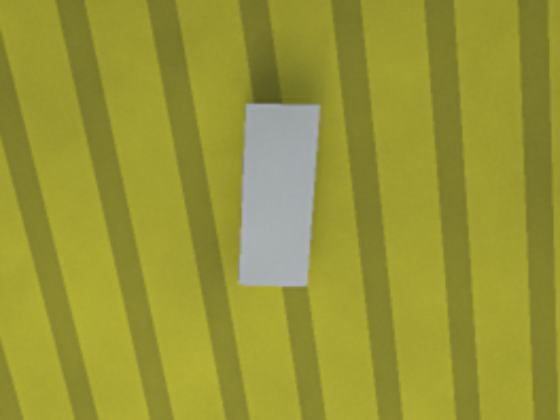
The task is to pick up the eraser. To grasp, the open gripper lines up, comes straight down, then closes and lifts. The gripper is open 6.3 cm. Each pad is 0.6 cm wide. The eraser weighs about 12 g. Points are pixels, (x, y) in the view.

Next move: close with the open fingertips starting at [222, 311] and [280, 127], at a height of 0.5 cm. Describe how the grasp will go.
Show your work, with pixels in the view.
Way in: a finger hits the eraser at [292, 121].
Answer: A finger hits the eraser on the way in.
